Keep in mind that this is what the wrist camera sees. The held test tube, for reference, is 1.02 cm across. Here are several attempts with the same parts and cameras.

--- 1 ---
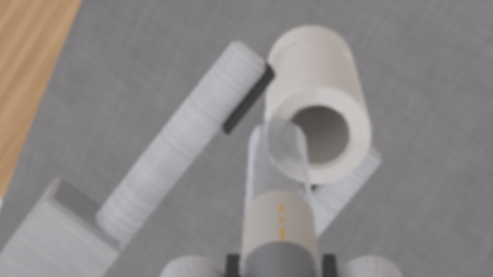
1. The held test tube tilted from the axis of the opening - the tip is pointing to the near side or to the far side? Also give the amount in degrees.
Far side, 1 deg

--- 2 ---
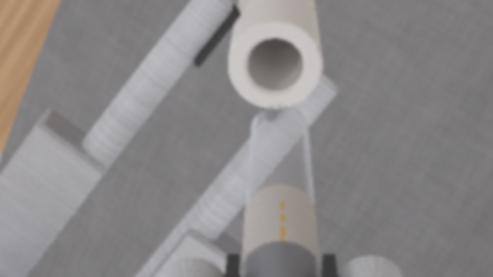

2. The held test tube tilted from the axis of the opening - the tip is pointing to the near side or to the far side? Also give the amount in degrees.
0 deg
